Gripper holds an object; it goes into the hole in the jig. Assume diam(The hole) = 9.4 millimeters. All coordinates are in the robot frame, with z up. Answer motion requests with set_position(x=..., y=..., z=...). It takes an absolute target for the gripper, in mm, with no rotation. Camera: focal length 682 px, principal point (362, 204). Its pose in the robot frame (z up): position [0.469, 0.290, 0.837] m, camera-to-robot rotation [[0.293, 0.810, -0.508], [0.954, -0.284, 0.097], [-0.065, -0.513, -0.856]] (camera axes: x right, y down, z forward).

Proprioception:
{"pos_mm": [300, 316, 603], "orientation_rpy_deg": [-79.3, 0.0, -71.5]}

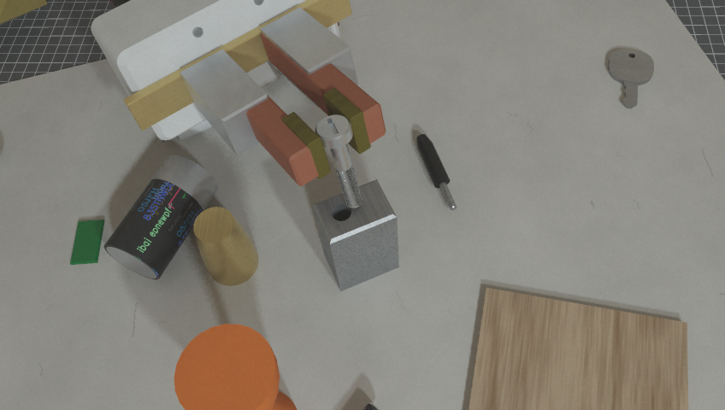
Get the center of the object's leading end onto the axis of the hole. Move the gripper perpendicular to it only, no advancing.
set_position(x=302, y=309, z=603)
